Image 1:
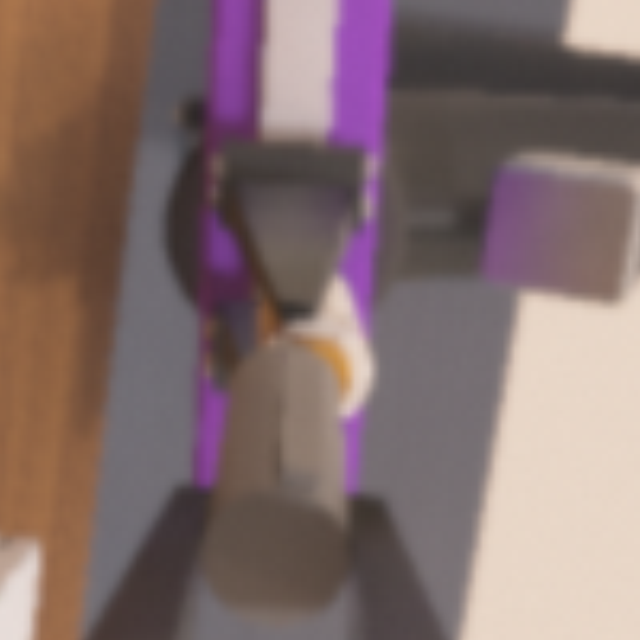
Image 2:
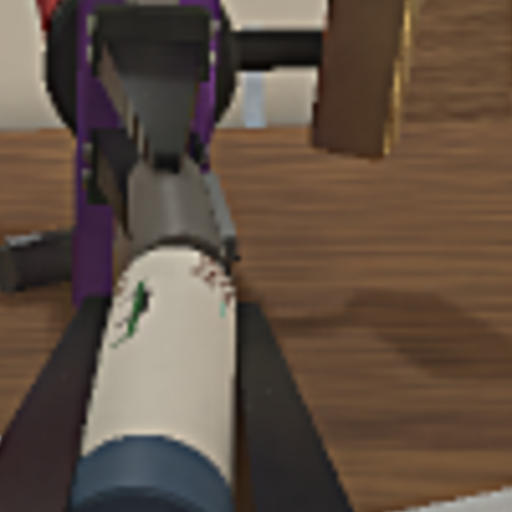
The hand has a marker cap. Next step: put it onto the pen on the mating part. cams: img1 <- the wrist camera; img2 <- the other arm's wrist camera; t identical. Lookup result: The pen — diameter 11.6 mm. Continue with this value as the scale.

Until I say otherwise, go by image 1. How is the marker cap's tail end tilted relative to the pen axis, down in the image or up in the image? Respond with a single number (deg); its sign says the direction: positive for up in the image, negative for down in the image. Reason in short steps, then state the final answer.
Leading end at x=284, y=397
50 mm back along its center line: x=276, y=532
If it were straight, that would be at x=288, y=492
The difference has a component of 41.2 px down in the image
At about 8.68 px/mm, that's 41.2 / 8.68 = 4.7 mm
Its tail end leans asin(4.7 / 50) = 5° that way, so its leading end points up in the image
Final answer: -5
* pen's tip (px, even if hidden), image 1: x=317, y=392
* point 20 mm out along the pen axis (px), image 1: x=321, y=423
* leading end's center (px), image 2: x=182, y=282
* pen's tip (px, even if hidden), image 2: x=179, y=267
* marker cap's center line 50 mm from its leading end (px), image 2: x=168, y=199
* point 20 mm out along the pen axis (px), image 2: x=184, y=228
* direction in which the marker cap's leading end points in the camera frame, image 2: [0.00, 0.34, -0.94]
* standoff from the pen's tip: 6.5 mm
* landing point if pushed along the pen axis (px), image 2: x=180, y=296
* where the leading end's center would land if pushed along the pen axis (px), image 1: x=284, y=388

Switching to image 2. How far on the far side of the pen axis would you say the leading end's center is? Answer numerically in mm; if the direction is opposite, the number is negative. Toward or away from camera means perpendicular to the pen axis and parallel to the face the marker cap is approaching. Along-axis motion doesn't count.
4.7

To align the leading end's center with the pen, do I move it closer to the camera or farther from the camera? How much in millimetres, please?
closer, 4.7 mm
